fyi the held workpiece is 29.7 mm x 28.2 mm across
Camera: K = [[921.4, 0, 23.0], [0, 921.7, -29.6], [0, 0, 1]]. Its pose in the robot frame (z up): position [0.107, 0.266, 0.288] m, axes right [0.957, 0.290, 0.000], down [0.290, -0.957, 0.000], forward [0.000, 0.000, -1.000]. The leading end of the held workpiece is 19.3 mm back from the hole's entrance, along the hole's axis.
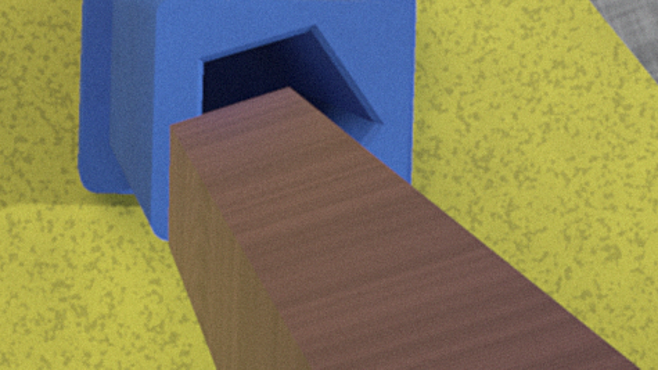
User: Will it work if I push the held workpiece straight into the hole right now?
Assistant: No. Tilt the held workpiece's tail end 5.9° toward the top of the picture, pivoting on its tip. Shift the held workpiece 0.94 cm right and 0.62 cm toward the top of the picture. Then slide it straight in.
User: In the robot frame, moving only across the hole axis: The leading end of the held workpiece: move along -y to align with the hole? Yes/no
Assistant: no
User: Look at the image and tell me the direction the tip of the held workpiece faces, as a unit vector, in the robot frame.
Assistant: [-0.03, 0.10, -0.99]
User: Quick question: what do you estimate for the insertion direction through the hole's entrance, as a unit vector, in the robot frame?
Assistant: [0.00, 0.00, -1.00]
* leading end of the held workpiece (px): (253, 185)
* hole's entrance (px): (280, 122)
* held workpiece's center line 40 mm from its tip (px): (347, 311)
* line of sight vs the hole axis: 17.9°
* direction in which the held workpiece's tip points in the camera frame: [0.00, -0.10, 0.99]
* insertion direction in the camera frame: [0.00, 0.00, 1.00]
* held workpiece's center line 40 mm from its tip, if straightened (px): (348, 273)
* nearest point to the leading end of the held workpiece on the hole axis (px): (316, 143)
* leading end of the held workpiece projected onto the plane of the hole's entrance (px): (225, 158)
